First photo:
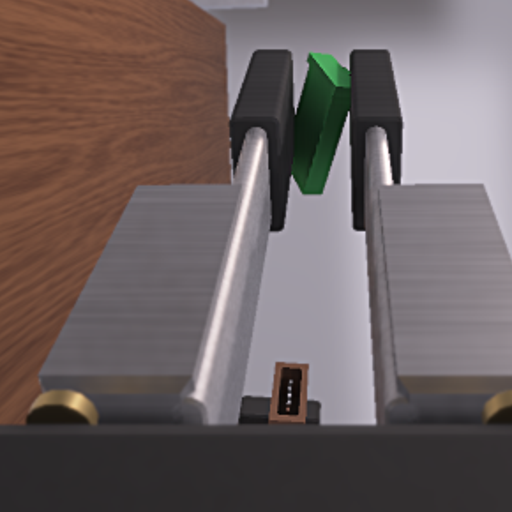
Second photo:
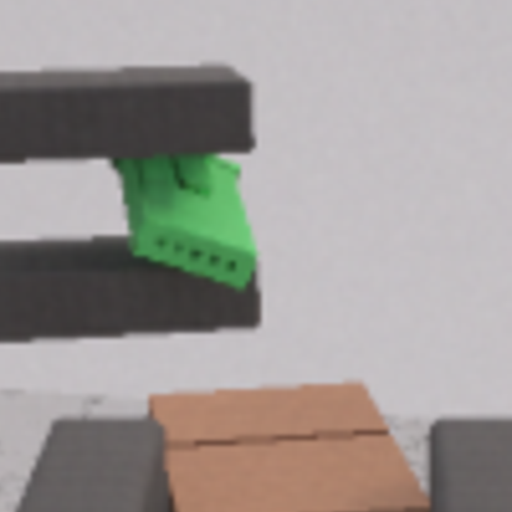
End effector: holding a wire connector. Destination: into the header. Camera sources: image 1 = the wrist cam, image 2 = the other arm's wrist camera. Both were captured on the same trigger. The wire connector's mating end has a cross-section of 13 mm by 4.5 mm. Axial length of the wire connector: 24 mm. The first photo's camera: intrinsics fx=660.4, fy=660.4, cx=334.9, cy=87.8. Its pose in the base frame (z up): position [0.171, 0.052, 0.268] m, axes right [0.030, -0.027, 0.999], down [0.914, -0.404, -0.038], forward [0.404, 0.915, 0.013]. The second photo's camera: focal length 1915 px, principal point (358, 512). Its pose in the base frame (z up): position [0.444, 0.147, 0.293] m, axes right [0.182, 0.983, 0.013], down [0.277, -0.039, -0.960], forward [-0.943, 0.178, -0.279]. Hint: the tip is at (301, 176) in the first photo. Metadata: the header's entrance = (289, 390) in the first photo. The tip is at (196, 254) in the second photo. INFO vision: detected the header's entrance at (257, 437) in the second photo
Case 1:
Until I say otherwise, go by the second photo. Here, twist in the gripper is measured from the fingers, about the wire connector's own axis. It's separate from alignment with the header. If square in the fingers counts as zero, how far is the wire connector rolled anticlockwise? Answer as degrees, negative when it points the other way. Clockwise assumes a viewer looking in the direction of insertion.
23
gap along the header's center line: 58.1 mm
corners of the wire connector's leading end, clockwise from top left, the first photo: (281, 158), (301, 159), (322, 195), (301, 195)

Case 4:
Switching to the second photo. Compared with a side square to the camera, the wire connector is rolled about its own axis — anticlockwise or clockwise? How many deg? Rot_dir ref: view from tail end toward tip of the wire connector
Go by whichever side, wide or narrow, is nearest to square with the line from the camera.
anticlockwise, 34 degrees
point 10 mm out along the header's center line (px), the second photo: (242, 395)
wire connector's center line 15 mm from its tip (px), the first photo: (321, 112)
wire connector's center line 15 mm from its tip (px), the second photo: (182, 196)

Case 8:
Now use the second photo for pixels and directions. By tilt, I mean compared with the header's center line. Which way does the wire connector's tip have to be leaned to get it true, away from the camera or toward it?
Toward

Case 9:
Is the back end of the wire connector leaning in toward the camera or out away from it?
toward
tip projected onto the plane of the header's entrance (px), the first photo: (285, 386)
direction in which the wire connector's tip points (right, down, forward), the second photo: [0.17, 0.55, -0.82]

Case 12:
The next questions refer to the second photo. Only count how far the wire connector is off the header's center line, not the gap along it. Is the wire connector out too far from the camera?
Yes

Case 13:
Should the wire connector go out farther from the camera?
No
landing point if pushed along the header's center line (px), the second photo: (271, 450)
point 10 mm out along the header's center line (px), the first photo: (292, 358)

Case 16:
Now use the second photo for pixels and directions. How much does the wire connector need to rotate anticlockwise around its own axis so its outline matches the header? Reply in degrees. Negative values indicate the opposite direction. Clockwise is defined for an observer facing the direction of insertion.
-23
